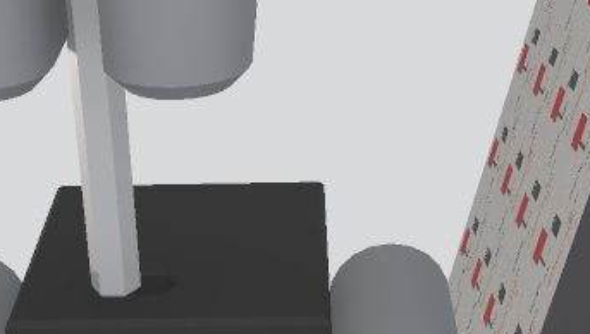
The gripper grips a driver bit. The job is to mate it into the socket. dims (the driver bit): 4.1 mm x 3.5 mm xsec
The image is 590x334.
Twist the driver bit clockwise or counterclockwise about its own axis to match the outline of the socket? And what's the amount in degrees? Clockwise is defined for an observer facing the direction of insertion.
2° counterclockwise

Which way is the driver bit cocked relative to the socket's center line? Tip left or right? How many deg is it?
0°

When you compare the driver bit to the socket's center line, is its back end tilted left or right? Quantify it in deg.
0°

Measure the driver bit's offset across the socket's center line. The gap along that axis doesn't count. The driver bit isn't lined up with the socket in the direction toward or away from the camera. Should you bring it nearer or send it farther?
Farther
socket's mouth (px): (150, 282)
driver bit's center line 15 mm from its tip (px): (100, 112)
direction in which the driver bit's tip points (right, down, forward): [0.03, 0.84, 0.54]
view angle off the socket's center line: 63°
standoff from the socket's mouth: 0.3 mm
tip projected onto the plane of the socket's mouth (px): (116, 291)
